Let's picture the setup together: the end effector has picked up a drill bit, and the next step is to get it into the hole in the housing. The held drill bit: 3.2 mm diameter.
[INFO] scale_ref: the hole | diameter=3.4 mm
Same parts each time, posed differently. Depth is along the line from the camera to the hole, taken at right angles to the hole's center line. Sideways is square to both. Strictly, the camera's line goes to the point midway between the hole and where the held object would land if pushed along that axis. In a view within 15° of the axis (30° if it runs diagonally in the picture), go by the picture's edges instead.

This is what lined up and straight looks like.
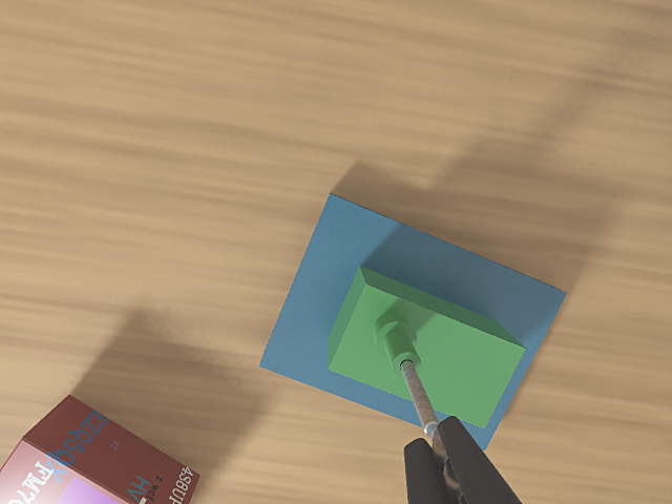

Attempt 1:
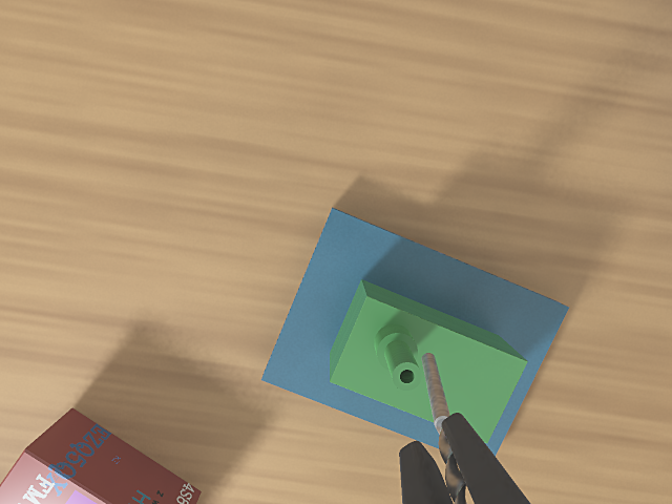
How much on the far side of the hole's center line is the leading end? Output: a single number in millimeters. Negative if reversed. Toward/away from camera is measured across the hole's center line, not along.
-2.0

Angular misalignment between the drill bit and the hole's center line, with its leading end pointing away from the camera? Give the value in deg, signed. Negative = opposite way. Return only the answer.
-2
